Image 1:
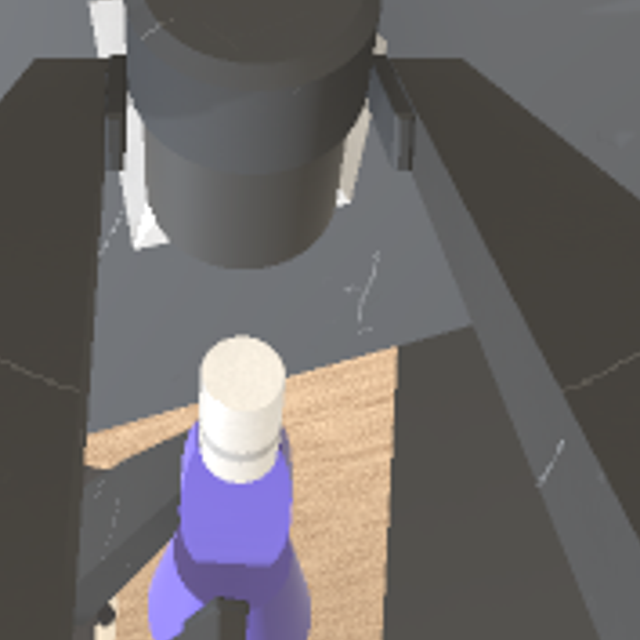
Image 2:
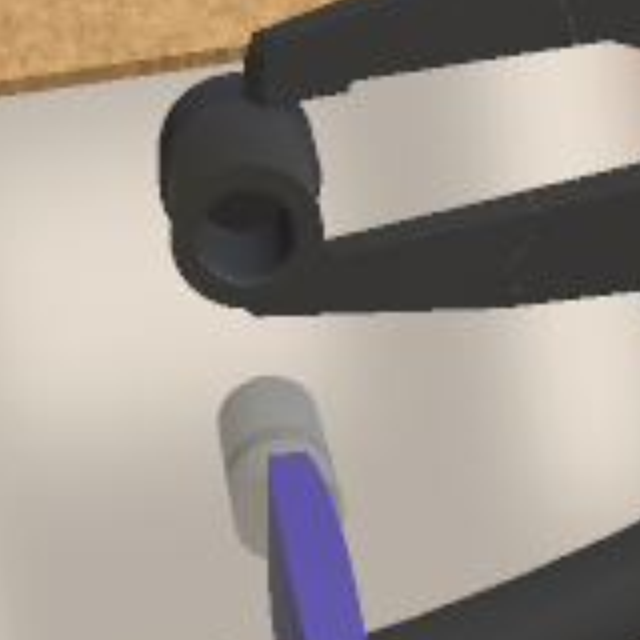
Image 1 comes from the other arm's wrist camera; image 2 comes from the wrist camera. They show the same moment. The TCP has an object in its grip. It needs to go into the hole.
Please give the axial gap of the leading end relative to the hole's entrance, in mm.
48.7

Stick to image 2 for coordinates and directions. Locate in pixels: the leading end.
(267, 418)

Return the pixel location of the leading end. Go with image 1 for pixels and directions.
(243, 373)

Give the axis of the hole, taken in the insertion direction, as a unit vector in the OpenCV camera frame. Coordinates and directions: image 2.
[-0.04, -0.58, 0.81]

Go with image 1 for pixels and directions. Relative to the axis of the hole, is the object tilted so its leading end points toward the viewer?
No

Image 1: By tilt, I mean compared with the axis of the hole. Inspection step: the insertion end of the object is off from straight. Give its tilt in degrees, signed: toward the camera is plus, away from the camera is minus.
-3°

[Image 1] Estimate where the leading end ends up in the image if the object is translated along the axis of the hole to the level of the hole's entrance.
(255, 183)

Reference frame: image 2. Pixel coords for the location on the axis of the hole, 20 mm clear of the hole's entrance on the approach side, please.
(255, 299)

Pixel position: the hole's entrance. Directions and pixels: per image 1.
(241, 183)

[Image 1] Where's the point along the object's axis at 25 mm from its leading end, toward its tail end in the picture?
(238, 455)

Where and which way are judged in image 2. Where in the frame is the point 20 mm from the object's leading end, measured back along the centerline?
(288, 509)

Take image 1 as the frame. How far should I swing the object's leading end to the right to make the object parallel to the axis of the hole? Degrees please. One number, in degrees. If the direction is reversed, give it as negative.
0

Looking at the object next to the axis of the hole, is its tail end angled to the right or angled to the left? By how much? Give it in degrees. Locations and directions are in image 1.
0°

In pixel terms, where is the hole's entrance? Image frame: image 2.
(247, 238)

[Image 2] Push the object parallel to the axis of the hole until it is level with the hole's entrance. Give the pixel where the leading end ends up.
(246, 249)

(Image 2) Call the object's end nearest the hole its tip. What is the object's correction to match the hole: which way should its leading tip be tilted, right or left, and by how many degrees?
Right, 3 degrees

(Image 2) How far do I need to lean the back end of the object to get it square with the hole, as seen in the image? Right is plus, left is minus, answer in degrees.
-3°
